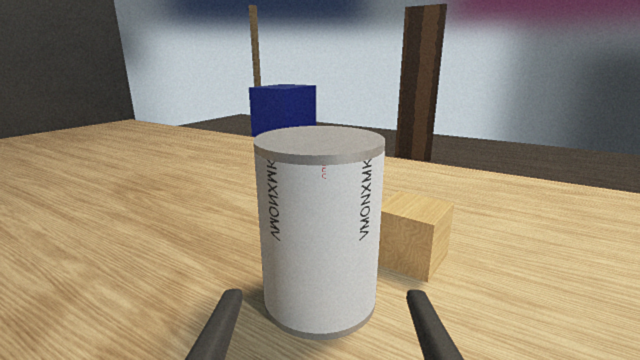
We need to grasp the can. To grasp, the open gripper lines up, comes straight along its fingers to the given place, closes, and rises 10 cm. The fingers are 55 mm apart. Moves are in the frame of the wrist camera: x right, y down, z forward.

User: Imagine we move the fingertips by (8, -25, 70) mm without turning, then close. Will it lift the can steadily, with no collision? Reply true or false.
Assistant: false

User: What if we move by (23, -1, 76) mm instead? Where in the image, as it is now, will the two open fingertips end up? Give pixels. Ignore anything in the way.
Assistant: (315, 246) and (414, 247)

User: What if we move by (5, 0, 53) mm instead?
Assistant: (276, 258) and (388, 259)

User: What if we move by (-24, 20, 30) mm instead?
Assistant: (202, 317) and (331, 317)

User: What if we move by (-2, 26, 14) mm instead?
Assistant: (246, 351) and (392, 352)

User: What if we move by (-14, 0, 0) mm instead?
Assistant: (202, 294) and (365, 295)

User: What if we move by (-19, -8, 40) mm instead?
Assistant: (220, 248) and (341, 249)

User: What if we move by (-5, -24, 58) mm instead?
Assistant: (259, 209) and (368, 209)
